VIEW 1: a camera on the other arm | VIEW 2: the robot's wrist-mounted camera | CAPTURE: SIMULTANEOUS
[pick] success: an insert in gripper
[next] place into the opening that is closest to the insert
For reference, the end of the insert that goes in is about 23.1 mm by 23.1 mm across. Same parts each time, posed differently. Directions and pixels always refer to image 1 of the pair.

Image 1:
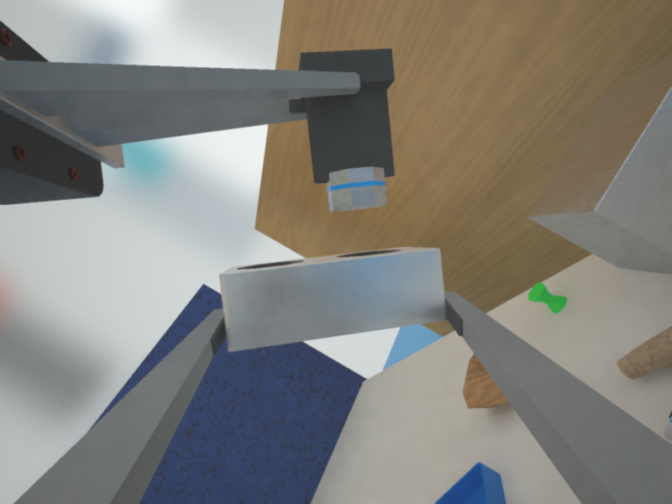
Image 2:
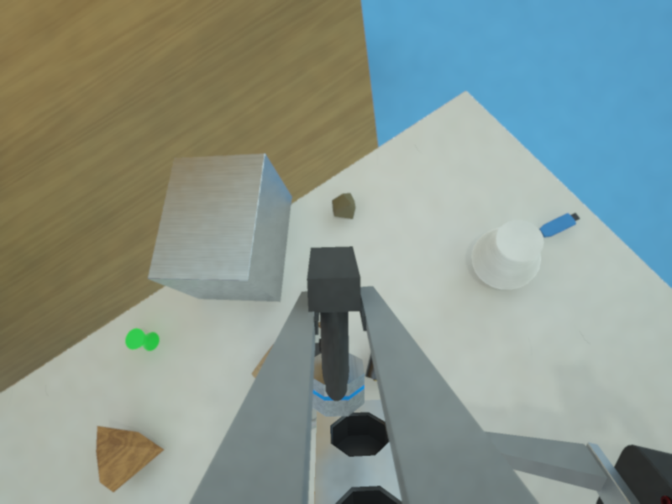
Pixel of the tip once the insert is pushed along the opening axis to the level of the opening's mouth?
(362, 252)
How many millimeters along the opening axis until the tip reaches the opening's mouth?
19.1 mm

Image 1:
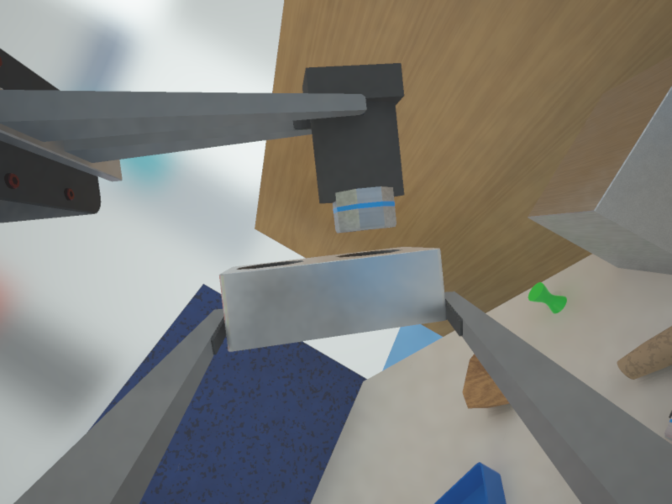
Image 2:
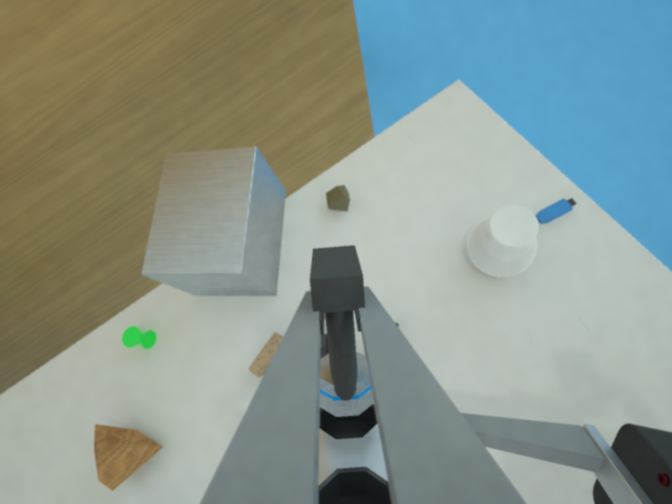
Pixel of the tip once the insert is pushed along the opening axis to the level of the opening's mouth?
(368, 253)
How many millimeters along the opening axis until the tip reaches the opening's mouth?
9.5 mm

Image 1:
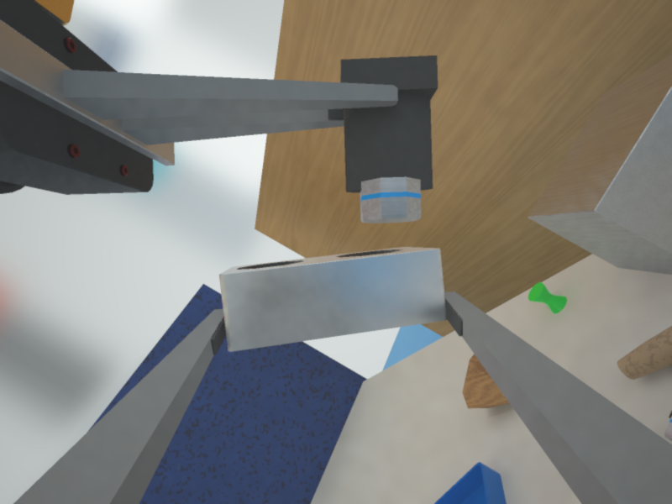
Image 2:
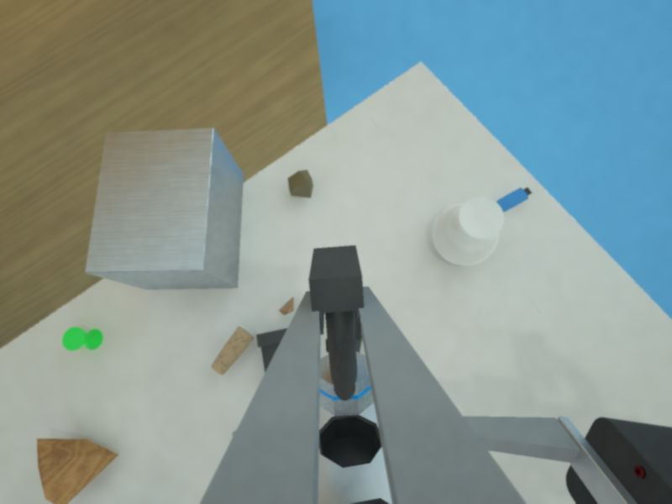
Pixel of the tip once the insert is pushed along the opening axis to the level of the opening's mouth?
(393, 250)
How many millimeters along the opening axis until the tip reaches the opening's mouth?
12.1 mm
